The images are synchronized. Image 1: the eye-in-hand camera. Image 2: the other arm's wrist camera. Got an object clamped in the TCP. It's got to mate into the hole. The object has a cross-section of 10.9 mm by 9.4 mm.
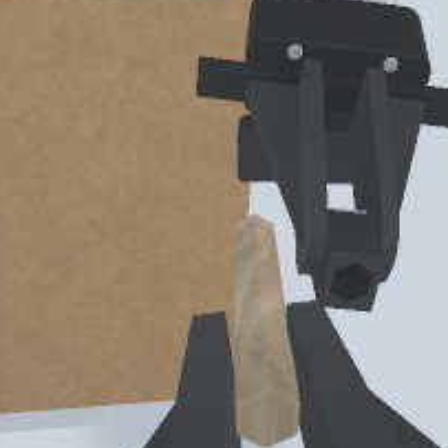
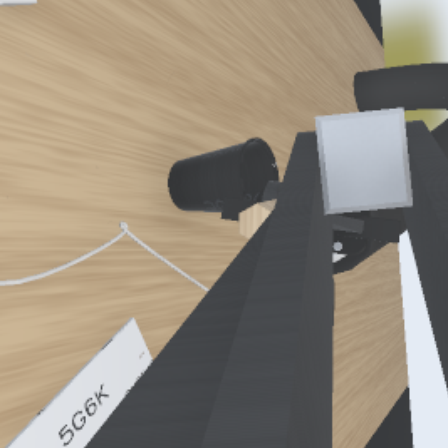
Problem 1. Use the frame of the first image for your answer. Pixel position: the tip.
(254, 234)
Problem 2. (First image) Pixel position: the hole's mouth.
(351, 283)
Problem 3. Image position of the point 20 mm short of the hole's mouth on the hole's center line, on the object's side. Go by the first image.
(363, 321)
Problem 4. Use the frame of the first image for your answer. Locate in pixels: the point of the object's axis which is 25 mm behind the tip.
(257, 274)
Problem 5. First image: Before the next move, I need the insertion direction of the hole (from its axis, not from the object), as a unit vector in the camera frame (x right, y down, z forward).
[-0.01, -0.58, 0.81]
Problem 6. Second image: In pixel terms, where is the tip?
(256, 223)
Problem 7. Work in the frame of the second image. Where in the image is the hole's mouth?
(361, 157)
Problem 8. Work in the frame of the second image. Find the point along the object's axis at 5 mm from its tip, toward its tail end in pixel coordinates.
(260, 222)
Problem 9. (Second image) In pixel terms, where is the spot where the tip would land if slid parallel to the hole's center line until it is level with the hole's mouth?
(250, 228)
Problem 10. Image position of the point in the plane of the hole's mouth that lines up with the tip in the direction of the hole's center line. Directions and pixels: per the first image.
(253, 221)
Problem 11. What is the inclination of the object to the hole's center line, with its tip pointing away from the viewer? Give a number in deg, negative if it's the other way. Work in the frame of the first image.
+4
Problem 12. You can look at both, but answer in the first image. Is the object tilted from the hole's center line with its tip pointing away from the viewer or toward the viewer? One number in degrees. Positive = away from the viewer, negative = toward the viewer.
+4
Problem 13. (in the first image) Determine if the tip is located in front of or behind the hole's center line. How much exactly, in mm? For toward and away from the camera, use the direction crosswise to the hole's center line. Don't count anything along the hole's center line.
24.4 mm in front
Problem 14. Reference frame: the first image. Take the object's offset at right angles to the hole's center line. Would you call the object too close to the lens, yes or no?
Yes
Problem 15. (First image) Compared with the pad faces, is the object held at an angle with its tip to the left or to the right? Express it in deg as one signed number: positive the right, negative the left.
+2
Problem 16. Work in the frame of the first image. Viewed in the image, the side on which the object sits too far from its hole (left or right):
Left
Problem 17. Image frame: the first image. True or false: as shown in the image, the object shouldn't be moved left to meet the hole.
True
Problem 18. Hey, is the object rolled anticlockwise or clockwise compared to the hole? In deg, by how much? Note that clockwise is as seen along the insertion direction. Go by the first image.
6° anticlockwise
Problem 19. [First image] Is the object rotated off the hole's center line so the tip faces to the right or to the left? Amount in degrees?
1° left
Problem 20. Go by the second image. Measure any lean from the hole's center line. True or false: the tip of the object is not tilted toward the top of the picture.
False
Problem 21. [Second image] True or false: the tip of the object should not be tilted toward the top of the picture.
True
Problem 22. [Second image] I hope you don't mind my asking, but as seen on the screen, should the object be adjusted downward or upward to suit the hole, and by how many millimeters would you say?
Upward, 18.0 mm
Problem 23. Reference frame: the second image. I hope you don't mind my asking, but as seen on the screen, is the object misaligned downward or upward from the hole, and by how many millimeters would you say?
Downward, 18.0 mm
